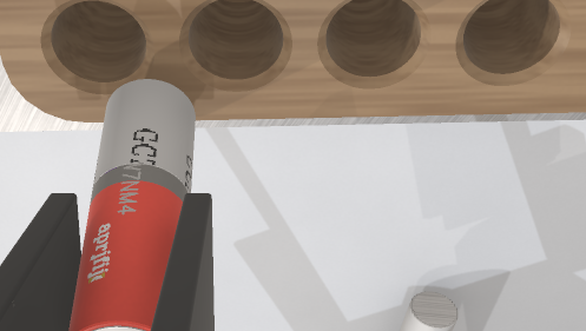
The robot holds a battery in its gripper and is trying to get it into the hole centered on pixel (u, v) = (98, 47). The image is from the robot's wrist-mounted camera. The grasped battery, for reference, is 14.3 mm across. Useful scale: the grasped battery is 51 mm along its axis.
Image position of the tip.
[151, 114]
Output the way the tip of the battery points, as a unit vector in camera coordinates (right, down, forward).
[-0.01, -0.73, 0.68]
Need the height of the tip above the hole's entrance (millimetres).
4.1
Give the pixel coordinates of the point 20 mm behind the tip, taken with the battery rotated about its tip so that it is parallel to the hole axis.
[140, 198]
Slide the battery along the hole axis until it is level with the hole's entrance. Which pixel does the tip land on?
[152, 99]
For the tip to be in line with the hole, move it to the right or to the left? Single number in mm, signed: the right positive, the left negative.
-9.8
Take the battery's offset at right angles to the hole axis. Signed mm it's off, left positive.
-9.8 mm
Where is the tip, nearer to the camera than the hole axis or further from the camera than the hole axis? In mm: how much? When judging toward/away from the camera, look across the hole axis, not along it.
7.7 mm further
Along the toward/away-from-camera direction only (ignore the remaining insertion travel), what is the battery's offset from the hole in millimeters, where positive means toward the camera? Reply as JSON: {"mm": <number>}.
{"mm": -7.7}
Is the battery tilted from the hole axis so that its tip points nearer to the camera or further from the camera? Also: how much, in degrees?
0°
